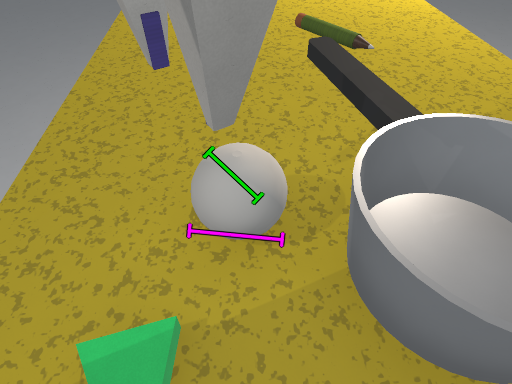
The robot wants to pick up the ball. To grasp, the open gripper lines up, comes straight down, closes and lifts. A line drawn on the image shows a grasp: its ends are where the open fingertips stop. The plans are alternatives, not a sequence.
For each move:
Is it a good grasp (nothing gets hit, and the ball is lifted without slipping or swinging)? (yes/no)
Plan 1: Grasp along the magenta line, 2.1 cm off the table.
no
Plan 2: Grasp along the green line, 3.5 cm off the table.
no
